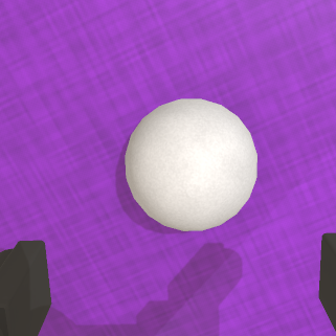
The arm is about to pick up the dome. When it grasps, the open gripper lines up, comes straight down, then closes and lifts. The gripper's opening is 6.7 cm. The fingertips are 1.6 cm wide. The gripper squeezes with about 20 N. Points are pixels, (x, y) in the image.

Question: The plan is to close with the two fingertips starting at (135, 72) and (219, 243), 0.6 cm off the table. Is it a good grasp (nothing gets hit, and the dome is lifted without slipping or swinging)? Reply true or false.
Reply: true
